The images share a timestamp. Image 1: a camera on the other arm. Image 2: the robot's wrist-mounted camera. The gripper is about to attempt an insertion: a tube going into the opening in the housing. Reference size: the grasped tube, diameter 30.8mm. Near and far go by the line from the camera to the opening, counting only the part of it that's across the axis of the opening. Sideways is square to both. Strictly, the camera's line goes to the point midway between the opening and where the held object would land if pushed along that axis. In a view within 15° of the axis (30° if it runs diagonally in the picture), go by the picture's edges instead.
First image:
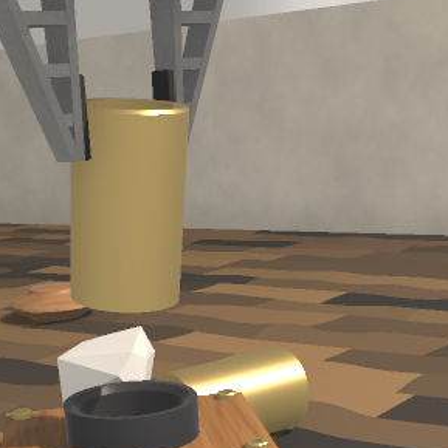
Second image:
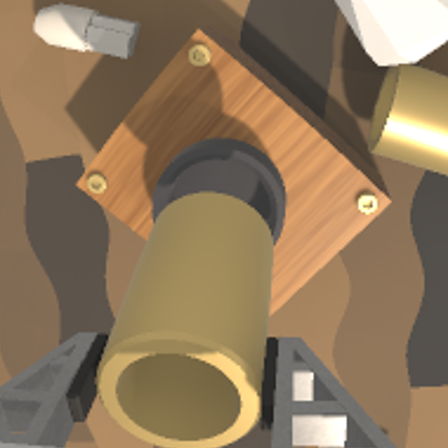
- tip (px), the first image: [124, 297]
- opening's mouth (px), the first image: [130, 398]
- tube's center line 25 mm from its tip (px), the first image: [127, 205]
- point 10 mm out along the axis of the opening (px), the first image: [127, 365]
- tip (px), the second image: [211, 248]
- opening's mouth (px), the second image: [217, 212]
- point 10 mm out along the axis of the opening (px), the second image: [212, 225]
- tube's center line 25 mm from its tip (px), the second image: [196, 311]
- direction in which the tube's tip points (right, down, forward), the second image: [-0.01, -0.64, 0.77]
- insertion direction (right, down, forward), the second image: [0.00, -0.53, 0.85]
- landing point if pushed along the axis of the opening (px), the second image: [225, 207]
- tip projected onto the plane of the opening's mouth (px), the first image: [132, 395]
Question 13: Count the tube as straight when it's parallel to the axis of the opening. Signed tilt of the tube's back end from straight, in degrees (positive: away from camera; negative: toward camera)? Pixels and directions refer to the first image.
-5.3°
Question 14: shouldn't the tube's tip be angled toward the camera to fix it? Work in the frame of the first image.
yes
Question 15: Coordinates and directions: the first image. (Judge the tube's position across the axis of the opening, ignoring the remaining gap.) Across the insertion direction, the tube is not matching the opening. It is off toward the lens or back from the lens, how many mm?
Back from the lens, 2.9 mm.
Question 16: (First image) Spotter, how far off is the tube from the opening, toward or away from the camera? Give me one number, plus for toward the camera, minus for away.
-2.9 mm
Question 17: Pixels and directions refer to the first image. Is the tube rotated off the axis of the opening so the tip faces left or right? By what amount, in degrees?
6.0° left
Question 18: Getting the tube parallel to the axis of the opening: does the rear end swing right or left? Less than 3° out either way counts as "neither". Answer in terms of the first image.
left
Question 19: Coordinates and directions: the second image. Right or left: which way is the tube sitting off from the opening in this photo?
right
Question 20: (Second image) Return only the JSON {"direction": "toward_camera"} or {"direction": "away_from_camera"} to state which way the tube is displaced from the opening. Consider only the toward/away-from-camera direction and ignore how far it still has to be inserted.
{"direction": "toward_camera"}
